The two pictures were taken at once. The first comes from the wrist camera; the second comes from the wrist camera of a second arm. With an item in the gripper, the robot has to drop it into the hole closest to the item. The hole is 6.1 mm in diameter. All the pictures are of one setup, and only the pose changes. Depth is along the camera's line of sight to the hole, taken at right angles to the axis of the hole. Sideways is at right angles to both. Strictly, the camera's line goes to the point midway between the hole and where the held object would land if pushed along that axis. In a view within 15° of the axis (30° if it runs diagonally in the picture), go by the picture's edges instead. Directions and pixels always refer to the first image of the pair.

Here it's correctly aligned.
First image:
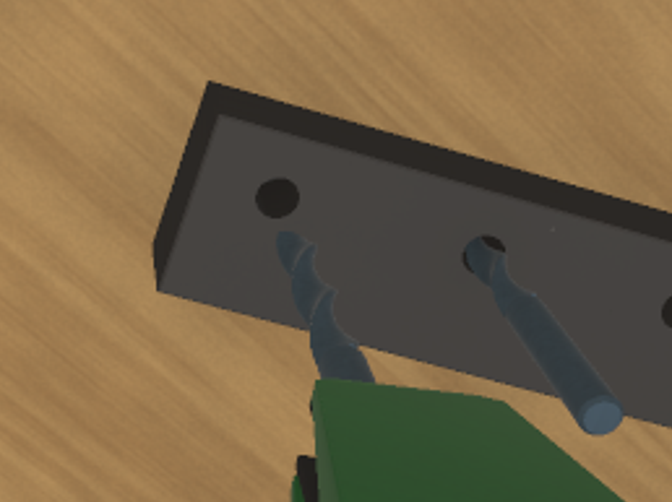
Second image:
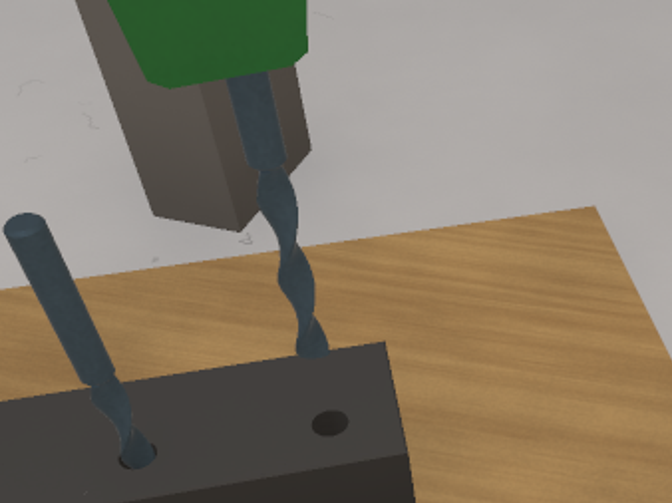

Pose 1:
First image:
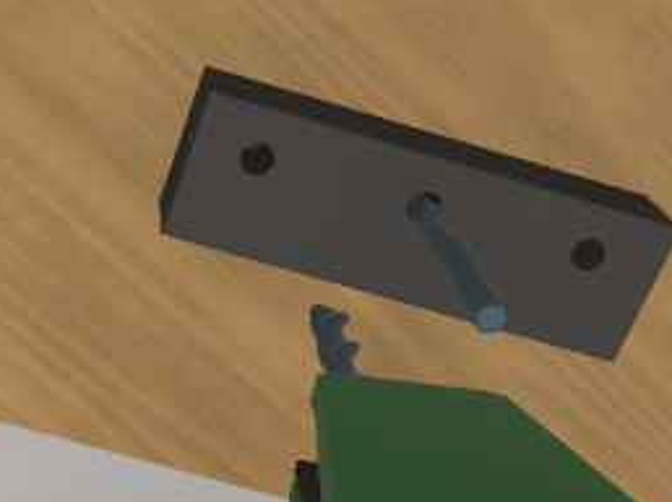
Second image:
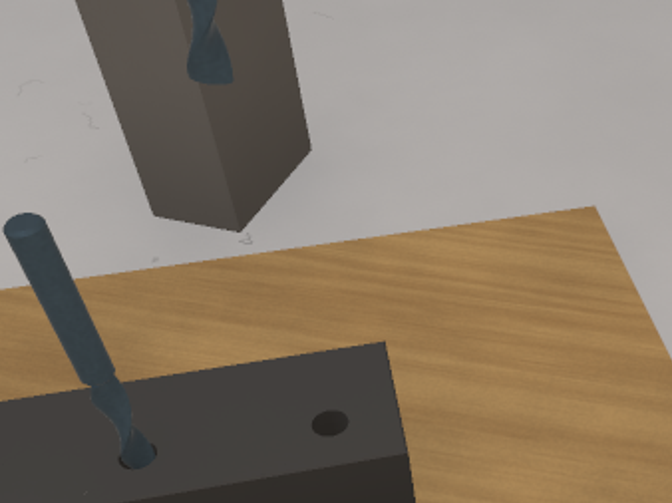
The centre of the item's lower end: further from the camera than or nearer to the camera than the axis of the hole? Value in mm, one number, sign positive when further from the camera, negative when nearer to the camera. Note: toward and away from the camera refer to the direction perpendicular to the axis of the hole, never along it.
2
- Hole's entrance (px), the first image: (257, 158)
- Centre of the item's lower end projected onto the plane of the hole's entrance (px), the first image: (279, 165)
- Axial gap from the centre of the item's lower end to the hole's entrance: 58 mm

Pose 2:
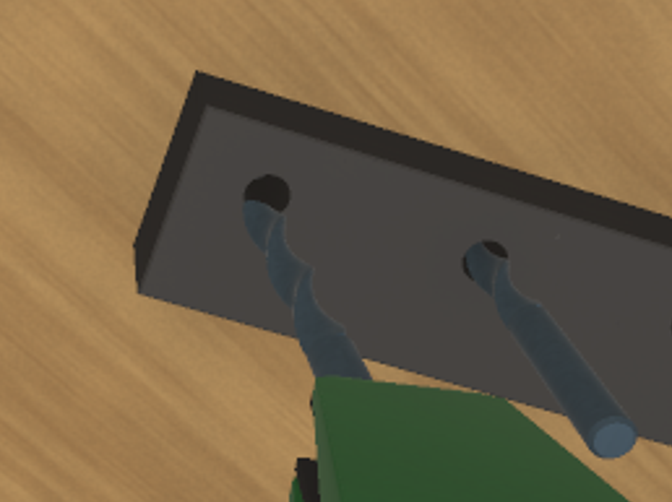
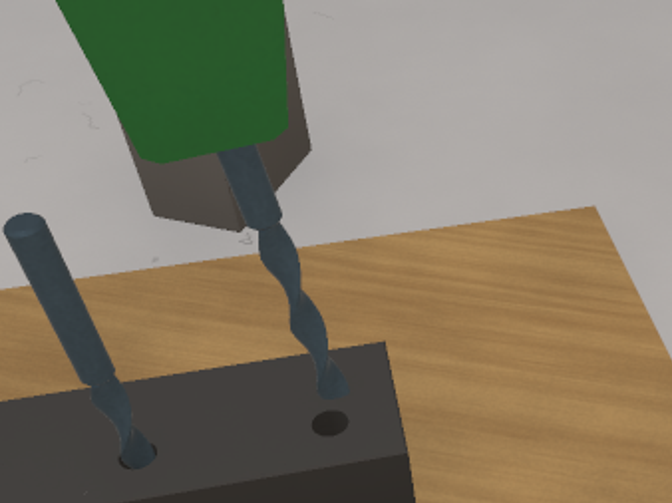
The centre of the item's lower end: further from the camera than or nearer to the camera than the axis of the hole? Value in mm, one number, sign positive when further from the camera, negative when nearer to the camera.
-1
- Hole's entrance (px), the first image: (267, 196)
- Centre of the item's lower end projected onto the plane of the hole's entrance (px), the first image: (254, 193)
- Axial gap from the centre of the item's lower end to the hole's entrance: 6 mm

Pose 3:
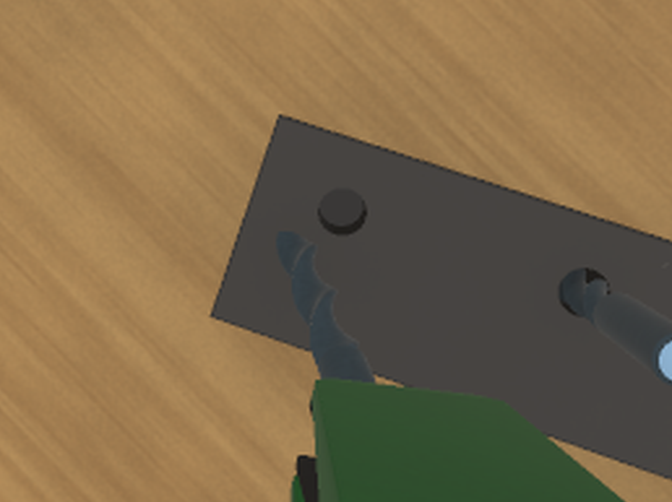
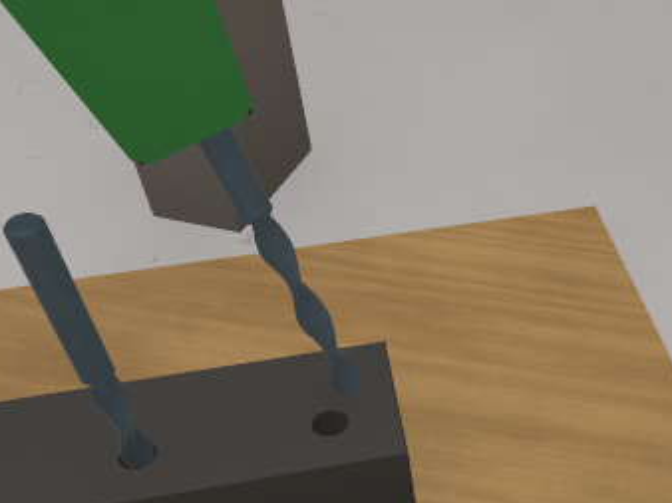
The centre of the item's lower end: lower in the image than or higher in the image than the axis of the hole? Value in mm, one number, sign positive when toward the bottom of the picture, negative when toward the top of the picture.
4
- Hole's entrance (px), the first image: (342, 211)
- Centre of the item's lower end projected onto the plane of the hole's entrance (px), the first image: (294, 240)
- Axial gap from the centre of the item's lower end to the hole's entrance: 2 mm

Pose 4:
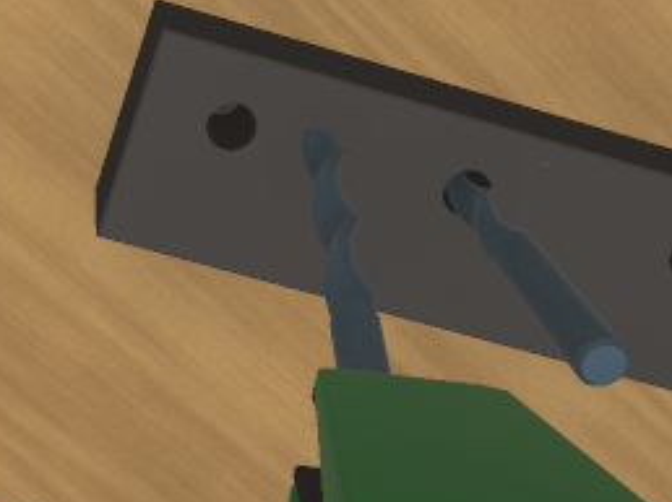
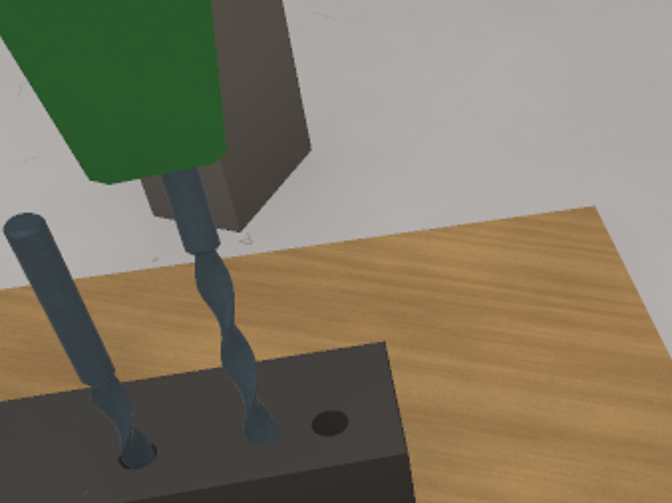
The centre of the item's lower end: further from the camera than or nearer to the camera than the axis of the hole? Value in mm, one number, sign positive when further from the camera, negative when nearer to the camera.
6
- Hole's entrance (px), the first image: (231, 126)
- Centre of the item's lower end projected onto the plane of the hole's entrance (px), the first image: (321, 137)
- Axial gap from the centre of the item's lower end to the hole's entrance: 1 mm

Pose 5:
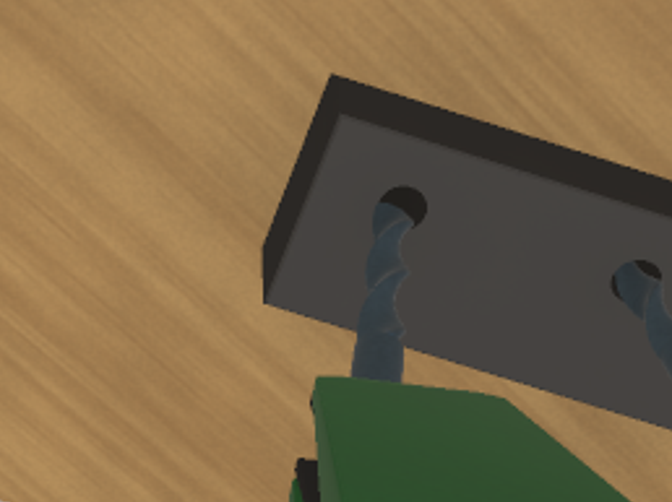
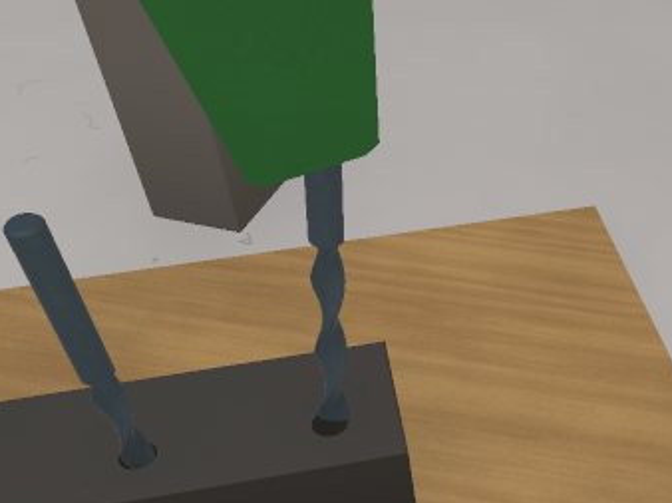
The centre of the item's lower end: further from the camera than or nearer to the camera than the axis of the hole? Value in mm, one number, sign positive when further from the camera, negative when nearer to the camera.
0
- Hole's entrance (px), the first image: (402, 208)
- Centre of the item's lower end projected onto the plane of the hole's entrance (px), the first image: (393, 213)
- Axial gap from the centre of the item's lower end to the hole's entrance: 0 mm
